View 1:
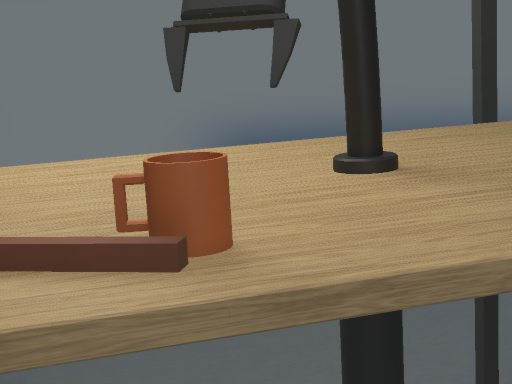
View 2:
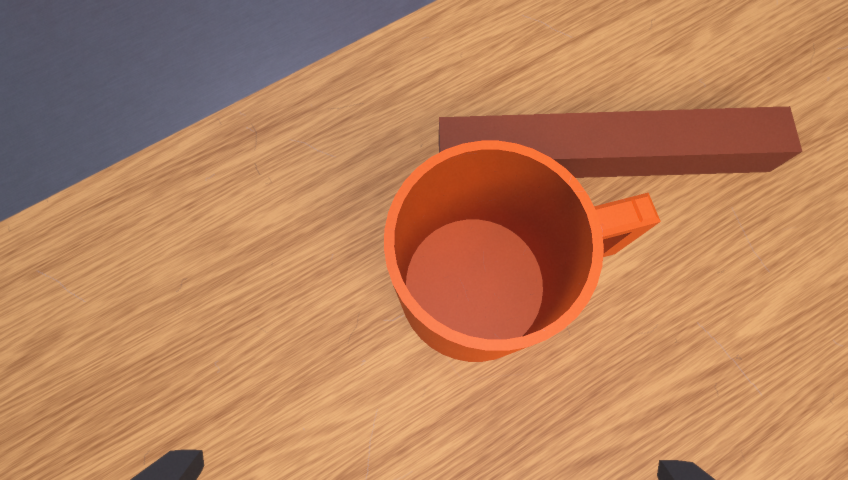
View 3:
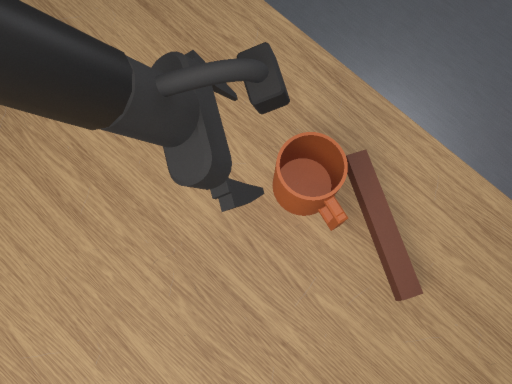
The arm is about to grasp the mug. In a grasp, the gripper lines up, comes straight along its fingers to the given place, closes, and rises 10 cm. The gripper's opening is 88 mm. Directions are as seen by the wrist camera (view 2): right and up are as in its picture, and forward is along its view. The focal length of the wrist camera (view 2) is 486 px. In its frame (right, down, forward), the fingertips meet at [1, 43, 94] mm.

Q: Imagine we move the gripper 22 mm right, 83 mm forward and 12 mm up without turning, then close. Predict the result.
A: It slips out as the fingers close.
